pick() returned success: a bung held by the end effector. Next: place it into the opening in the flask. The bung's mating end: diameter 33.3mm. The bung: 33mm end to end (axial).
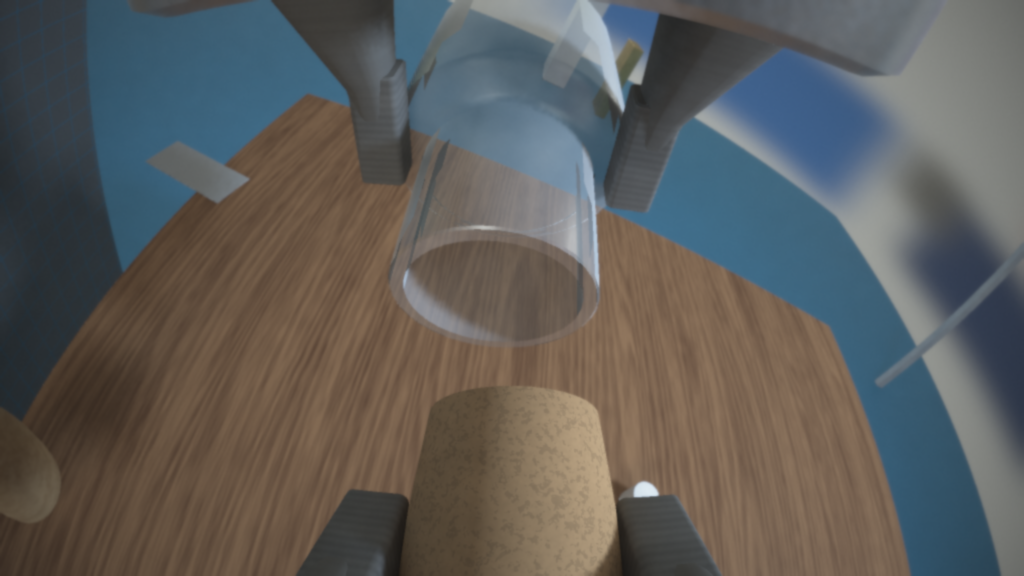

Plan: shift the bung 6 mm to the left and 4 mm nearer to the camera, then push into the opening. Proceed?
No. Tilt the bung's rear end 3.1 degrees to the left and 2.9 degrees further from the camera, pivoting on its leading end. Then make that move, and slide it straight in.
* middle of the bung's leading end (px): (513, 421)
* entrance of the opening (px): (492, 299)
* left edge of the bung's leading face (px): (430, 416)
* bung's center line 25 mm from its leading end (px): (511, 564)
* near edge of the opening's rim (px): (494, 241)
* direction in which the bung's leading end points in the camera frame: [0.02, -0.81, 0.59]
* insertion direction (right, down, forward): [0.08, -0.83, 0.55]

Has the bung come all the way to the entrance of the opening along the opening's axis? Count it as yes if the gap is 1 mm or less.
no
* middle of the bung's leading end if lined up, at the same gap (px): (479, 409)
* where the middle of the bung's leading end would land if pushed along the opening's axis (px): (521, 314)
